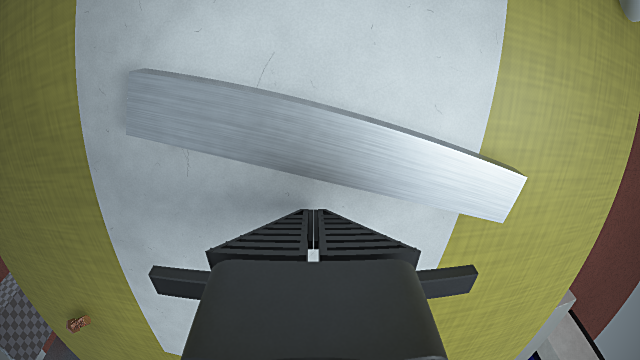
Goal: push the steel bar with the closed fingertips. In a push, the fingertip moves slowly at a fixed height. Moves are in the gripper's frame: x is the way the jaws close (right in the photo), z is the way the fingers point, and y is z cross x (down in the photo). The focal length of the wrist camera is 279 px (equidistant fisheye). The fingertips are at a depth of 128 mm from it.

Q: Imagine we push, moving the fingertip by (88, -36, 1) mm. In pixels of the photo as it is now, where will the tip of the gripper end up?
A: (497, 144)

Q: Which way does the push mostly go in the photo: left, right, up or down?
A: right

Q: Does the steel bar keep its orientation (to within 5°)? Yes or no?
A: No

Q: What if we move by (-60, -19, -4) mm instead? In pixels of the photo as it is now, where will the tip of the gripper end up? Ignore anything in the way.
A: (179, 180)
